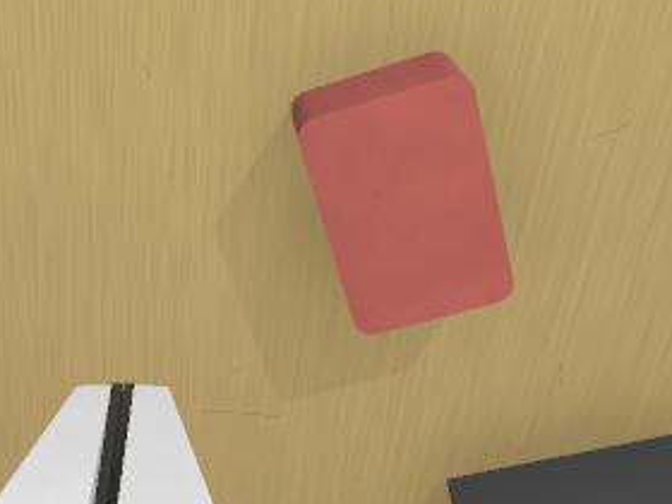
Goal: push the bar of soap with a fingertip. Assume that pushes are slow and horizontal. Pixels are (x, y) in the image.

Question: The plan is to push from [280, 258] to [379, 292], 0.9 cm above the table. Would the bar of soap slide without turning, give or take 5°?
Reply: No.
